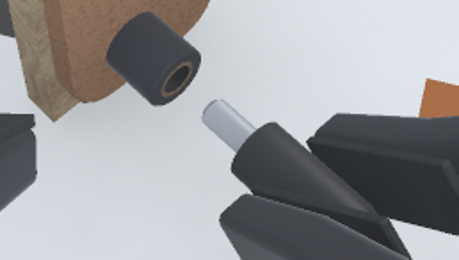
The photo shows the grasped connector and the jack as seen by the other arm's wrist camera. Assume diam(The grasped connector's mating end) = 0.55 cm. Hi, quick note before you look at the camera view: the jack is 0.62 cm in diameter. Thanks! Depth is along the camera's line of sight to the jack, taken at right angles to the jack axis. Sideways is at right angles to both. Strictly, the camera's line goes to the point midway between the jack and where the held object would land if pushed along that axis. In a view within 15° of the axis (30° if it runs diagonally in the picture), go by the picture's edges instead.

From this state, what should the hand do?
It's lined up and straight, so guide it straight in.
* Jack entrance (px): (177, 79)
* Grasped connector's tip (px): (210, 108)
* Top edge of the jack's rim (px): (188, 66)
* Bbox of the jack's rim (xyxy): [164, 65, 189, 93]
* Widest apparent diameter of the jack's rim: 34 px
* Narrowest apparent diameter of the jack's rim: 14 px
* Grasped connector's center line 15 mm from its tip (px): (271, 163)
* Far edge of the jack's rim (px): (182, 83)
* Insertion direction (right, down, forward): [-0.67, -0.55, 0.50]
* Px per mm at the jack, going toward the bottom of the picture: 5.6
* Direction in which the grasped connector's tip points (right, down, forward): [-0.65, -0.55, 0.52]
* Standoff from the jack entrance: 8.5 mm
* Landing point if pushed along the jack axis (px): (176, 79)
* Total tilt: 2°
